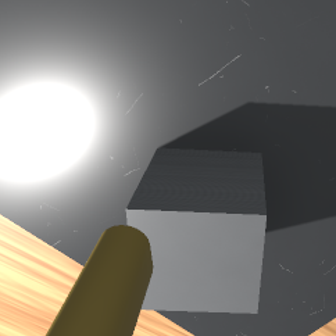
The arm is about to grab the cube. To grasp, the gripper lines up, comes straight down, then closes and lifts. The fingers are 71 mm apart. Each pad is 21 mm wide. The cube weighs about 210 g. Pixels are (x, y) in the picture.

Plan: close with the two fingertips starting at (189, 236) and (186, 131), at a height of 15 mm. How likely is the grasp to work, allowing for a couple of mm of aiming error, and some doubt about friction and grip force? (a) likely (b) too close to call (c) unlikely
c
